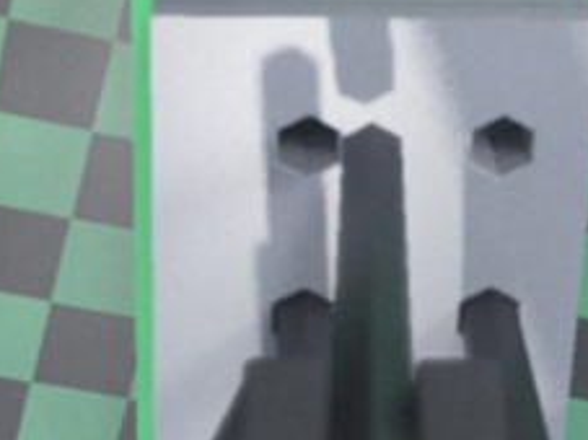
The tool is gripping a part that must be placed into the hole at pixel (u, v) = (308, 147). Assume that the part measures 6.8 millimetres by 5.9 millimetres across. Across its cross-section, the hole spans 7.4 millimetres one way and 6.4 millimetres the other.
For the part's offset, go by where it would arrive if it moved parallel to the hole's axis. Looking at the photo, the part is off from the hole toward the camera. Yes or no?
Yes

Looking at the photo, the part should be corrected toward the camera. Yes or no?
No

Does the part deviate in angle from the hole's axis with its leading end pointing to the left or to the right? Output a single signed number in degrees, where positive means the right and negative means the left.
3.3

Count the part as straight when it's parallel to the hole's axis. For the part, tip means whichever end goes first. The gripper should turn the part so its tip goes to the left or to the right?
So the tip goes to the left.

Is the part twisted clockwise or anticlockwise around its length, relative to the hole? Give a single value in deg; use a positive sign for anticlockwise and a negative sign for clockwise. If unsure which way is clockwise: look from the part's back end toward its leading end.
2.1

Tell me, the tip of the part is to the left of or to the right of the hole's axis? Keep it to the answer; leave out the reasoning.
Right

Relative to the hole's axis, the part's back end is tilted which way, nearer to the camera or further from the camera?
Nearer

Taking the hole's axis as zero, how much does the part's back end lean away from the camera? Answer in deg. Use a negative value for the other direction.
-8.3
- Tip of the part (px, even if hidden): (372, 151)
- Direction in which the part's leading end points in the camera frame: [0.01, -0.22, 0.98]
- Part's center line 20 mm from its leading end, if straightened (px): (388, 276)
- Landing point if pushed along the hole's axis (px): (367, 114)
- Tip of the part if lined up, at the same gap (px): (310, 185)
